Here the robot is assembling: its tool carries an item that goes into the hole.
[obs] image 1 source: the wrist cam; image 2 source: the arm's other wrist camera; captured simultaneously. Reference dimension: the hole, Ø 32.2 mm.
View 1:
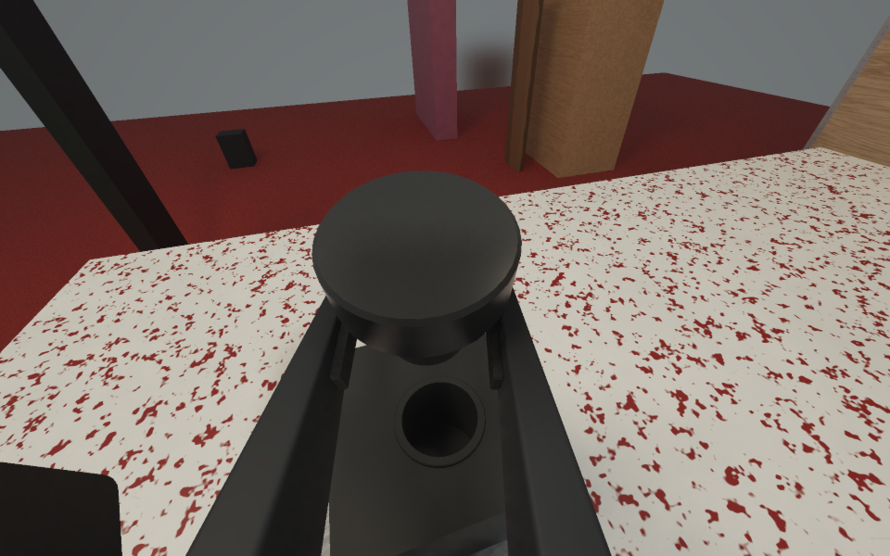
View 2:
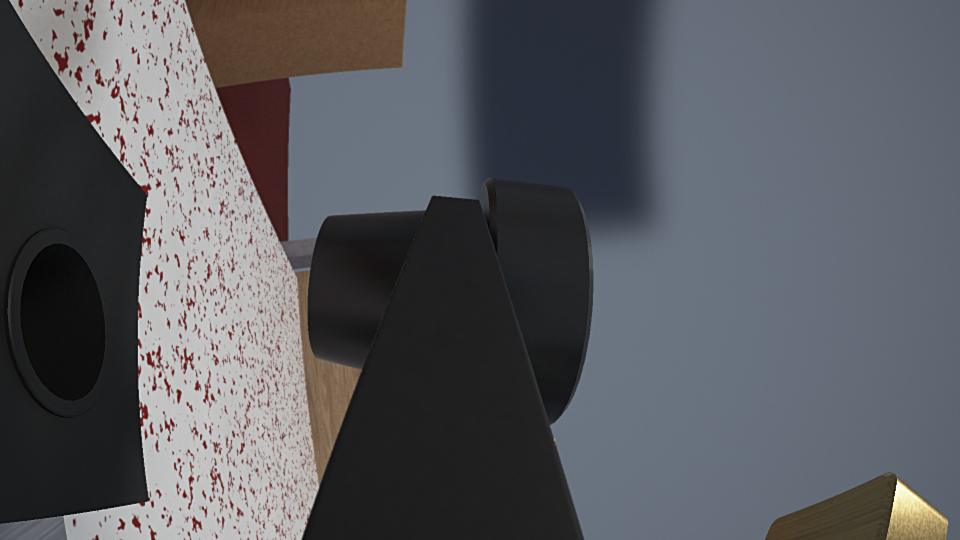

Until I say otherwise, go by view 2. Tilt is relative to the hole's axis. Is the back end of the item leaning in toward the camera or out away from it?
toward
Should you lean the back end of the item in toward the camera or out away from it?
away
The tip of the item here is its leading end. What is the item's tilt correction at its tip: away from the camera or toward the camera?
The tip needs 7° toward the camera.
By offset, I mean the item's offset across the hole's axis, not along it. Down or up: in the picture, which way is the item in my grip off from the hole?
up
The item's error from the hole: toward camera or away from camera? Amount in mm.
Toward camera, 1 mm.
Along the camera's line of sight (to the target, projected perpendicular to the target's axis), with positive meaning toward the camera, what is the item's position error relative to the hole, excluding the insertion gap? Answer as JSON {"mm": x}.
{"mm": 1}
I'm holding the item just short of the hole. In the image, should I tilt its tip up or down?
Down
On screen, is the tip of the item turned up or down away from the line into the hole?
up
